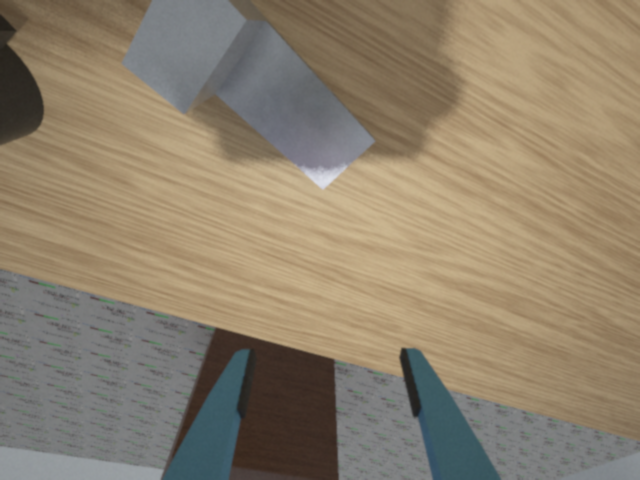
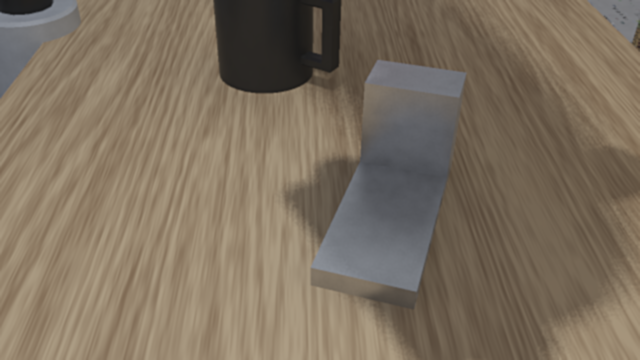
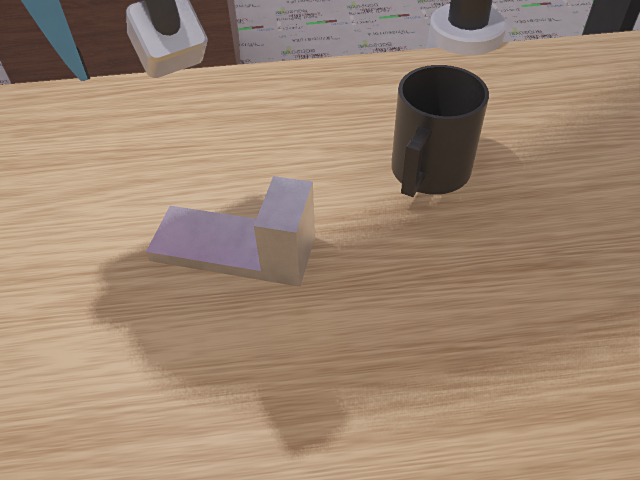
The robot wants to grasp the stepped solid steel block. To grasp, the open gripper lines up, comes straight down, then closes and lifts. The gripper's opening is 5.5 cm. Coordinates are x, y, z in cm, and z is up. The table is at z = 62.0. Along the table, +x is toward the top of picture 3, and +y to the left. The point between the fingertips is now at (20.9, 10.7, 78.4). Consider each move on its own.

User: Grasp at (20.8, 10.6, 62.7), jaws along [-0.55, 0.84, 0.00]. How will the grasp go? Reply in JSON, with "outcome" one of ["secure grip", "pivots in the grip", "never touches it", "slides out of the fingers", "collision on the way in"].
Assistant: {"outcome": "slides out of the fingers"}

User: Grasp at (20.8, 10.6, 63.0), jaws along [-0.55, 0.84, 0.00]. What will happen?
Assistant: It slips out as the fingers close.

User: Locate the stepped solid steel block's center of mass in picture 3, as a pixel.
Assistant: (259, 235)

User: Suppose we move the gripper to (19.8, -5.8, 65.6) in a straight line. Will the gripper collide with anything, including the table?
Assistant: Yes.

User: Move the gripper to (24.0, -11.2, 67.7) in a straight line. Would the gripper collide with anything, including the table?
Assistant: Yes

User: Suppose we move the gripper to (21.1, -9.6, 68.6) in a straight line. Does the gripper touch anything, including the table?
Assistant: Yes.
